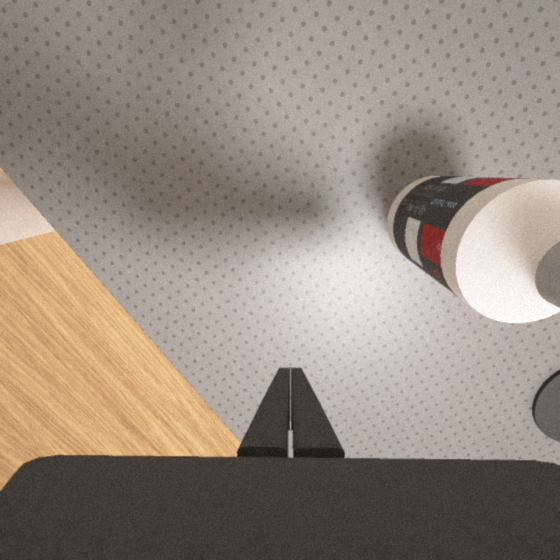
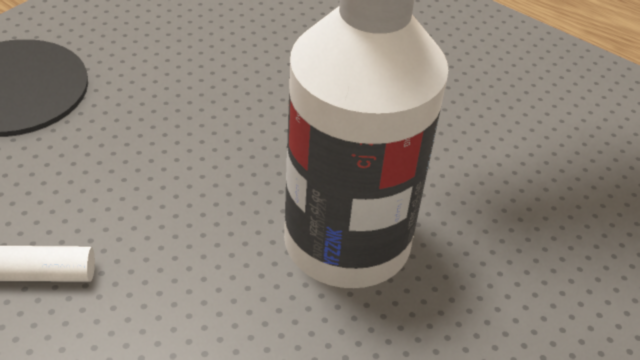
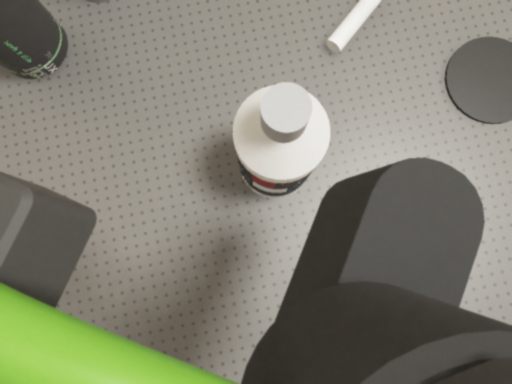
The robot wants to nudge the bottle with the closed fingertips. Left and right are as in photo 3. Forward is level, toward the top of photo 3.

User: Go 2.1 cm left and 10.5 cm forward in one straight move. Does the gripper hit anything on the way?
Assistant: Yes.
